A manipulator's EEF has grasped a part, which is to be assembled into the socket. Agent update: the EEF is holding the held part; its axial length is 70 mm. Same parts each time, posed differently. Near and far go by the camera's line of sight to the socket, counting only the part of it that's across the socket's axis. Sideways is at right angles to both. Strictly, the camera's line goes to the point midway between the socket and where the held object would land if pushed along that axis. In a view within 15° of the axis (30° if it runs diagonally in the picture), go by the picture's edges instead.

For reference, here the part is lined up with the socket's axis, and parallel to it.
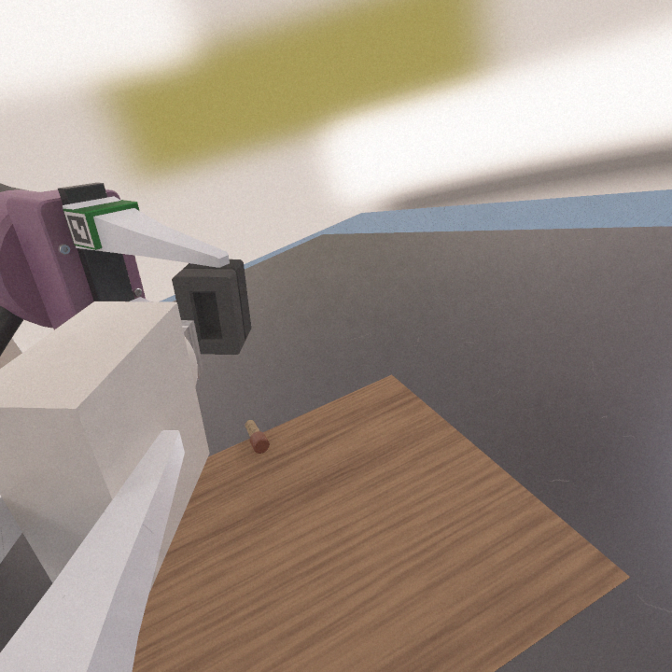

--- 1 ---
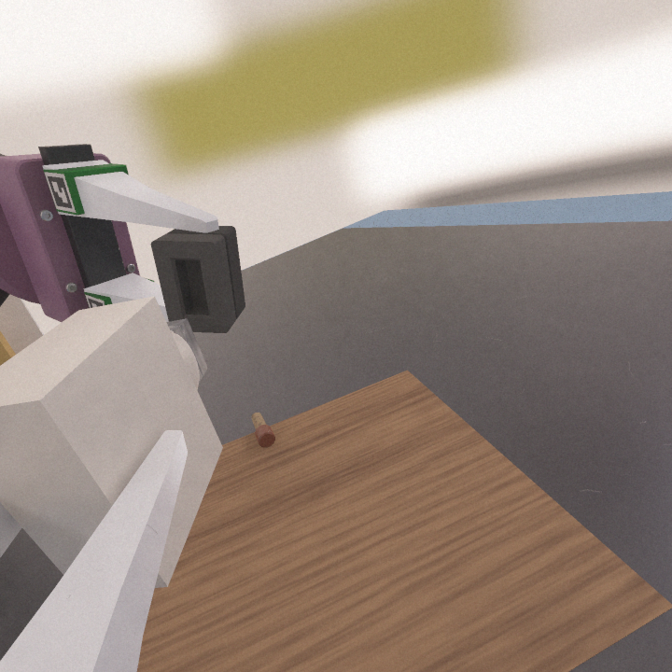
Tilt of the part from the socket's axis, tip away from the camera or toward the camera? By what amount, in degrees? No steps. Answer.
Away, 2°
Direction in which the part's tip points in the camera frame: [0.04, -0.48, 0.88]
